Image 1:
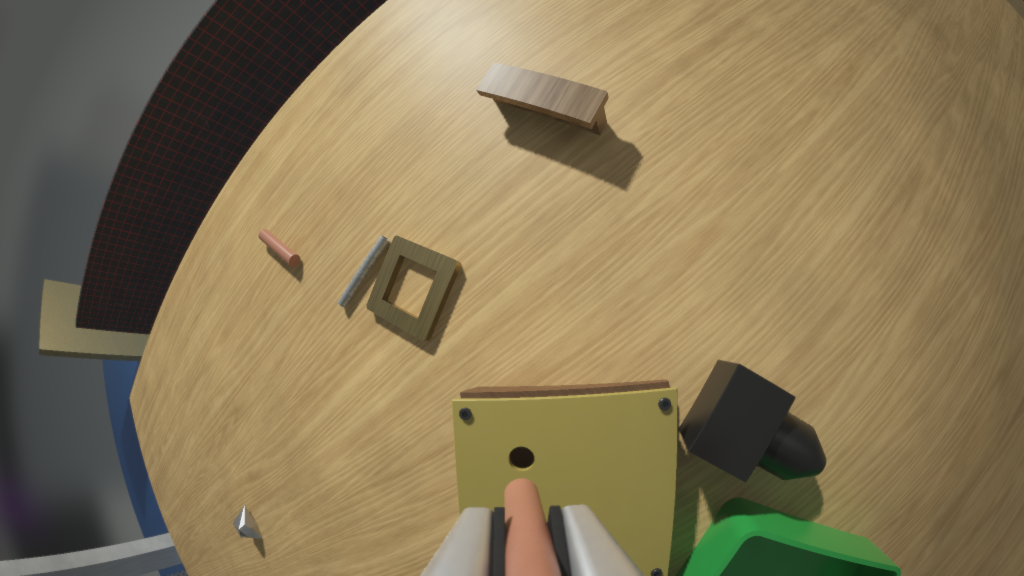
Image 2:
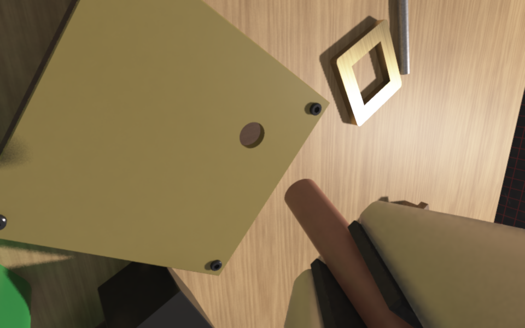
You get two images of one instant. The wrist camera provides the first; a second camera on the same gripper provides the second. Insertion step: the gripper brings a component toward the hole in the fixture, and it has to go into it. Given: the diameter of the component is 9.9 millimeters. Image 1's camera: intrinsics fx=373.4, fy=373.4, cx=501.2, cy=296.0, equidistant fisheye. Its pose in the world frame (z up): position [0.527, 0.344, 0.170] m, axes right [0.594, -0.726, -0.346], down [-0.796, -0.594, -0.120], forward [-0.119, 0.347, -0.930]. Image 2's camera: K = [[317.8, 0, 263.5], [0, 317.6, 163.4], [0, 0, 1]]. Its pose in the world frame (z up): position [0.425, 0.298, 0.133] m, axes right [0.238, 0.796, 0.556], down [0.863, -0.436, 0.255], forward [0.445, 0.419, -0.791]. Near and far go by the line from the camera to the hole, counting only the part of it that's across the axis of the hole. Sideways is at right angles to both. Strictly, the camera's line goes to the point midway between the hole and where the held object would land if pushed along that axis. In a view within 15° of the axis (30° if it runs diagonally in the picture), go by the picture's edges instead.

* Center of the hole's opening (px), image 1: [521, 458]
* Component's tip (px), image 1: [521, 493]
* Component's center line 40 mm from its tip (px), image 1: [531, 566]
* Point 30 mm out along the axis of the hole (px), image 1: [509, 486]
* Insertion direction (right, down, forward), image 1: [0.17, 0.13, 0.98]
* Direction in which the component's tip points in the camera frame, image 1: [0.00, 0.14, 0.99]
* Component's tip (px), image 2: [300, 193]
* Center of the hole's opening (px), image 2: [252, 135]
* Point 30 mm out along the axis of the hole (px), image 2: [297, 171]
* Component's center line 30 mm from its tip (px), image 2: [367, 283]
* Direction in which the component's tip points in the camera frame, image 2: [-0.37, -0.55, 0.75]
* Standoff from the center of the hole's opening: 35.8 mm
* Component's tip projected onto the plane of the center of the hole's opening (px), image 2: [245, 145]
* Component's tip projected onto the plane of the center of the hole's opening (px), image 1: [532, 459]
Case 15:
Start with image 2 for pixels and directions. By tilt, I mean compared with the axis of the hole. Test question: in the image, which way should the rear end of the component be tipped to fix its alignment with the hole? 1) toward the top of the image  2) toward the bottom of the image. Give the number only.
1
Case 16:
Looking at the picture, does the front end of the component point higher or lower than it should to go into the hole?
higher
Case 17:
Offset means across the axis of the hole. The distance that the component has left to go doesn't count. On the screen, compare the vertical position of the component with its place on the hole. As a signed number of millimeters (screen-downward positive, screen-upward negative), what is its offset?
+4.2 mm
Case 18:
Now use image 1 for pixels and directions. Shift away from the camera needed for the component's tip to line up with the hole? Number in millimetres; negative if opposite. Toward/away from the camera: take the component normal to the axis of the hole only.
1.4
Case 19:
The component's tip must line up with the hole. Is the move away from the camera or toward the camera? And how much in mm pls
Away, 1.4 mm
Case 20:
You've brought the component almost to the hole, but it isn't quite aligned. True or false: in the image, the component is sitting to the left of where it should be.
False
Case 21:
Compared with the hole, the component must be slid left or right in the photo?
Left
